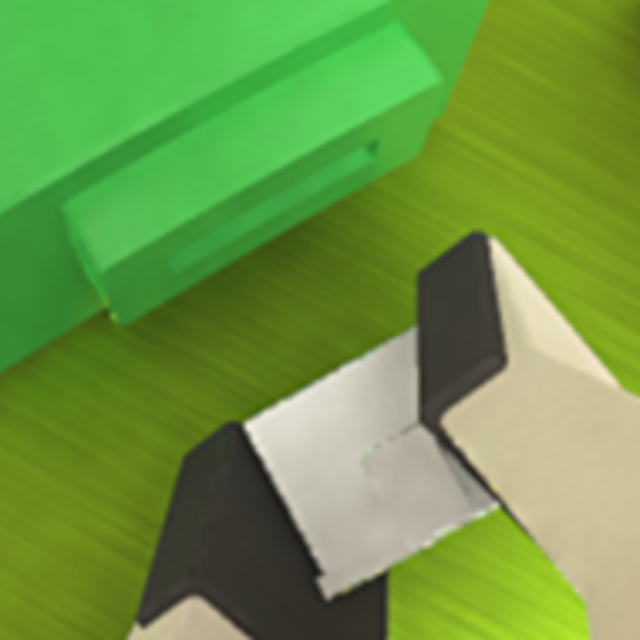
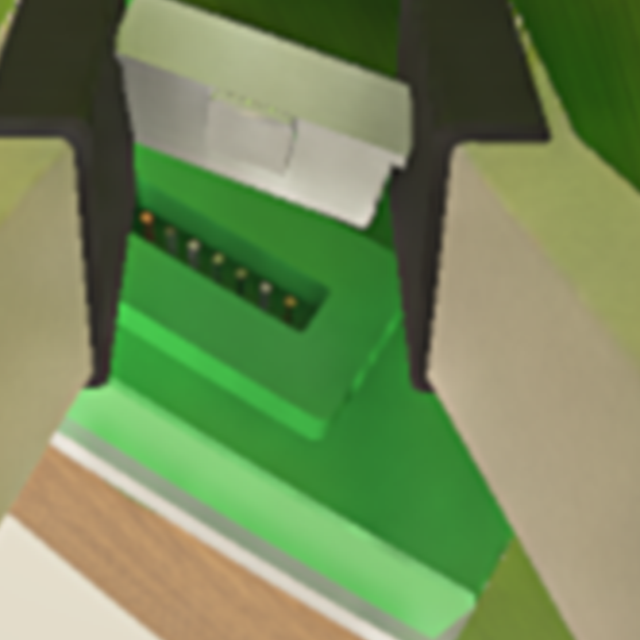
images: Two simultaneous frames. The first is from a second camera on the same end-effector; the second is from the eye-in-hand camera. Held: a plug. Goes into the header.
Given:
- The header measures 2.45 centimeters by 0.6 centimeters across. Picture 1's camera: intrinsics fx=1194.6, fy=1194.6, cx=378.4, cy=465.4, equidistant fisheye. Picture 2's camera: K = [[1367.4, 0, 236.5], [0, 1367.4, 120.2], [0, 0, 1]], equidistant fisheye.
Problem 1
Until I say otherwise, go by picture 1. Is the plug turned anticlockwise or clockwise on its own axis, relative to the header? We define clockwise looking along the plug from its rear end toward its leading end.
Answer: anticlockwise

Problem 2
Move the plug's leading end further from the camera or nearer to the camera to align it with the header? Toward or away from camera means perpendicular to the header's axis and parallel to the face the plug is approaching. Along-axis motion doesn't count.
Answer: nearer

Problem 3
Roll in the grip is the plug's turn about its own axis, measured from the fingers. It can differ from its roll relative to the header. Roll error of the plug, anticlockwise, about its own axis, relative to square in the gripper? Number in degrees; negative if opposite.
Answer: -19.8

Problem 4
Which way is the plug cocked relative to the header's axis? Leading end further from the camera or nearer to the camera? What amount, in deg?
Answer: further, 4.4 degrees

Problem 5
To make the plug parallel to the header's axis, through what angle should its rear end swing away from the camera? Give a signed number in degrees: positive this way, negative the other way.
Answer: +4.4

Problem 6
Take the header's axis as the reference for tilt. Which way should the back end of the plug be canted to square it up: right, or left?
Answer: It should be canted right.

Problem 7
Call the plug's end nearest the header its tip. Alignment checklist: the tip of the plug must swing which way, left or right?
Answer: left

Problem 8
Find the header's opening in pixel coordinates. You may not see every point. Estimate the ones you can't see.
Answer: [275, 205]

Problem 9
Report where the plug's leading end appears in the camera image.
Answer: [351, 368]

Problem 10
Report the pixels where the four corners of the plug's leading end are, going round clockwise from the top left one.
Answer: [242, 423], [454, 304], [456, 316], [253, 430]

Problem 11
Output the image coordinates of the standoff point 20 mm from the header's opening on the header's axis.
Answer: [383, 370]

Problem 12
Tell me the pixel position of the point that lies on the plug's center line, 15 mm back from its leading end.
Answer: [423, 498]

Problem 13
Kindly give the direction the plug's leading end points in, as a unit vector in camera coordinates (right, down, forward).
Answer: [-0.48, -0.87, 0.13]

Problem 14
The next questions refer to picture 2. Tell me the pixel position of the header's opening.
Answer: [217, 253]

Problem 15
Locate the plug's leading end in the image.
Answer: [255, 158]

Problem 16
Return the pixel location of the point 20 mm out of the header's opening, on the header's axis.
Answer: [217, 167]

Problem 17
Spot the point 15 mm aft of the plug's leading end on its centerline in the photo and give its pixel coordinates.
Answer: [266, 92]

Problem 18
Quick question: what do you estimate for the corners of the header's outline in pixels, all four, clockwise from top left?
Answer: [136, 175], [333, 289], [302, 335], [105, 217]

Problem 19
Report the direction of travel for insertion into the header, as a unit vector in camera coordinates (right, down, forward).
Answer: [-0.01, 0.48, 0.88]

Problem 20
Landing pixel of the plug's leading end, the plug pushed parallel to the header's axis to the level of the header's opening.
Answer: [251, 234]

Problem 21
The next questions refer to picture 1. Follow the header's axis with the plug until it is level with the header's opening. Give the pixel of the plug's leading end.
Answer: [259, 227]

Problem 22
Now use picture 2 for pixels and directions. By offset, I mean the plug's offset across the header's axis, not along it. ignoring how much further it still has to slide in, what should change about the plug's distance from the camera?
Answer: make it closer
